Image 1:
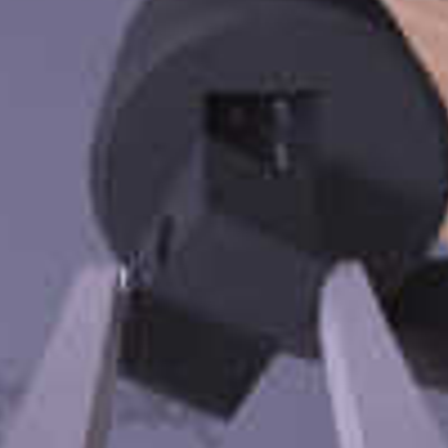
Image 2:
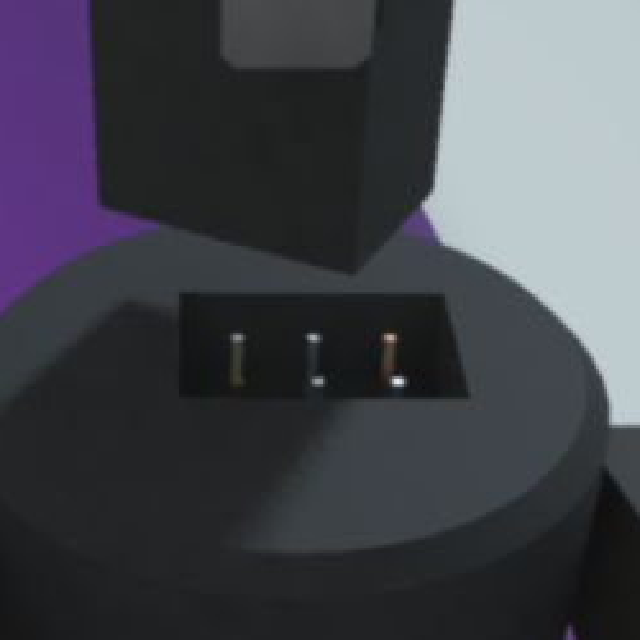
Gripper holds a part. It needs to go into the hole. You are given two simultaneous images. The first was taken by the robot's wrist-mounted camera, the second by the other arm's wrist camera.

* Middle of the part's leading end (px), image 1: (216, 228)
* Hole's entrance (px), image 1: (260, 168)
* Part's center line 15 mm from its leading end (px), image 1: (217, 294)
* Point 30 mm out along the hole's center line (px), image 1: (274, 295)
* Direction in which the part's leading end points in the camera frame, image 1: [-0.01, -0.43, 0.90]
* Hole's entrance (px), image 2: (316, 342)
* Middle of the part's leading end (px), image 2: (267, 202)
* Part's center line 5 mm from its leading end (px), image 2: (269, 140)
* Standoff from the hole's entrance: 9 mm
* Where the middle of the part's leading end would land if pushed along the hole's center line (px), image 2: (264, 303)
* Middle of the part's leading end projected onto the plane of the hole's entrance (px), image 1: (216, 195)
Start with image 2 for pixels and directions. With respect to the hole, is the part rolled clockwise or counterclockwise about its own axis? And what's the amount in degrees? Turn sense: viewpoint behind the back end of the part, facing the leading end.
Clockwise, 29 deg
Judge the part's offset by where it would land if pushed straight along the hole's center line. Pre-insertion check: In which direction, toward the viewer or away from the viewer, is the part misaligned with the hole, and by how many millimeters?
Away from the viewer, 6 mm
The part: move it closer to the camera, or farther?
Closer
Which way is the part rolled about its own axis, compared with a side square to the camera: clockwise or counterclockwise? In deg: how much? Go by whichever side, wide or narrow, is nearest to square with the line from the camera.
Clockwise, 27 deg
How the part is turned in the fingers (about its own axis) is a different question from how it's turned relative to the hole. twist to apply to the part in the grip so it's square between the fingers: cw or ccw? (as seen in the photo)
ccw
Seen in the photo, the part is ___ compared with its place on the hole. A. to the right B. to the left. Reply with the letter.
B
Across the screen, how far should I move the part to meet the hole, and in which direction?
4 mm to the right
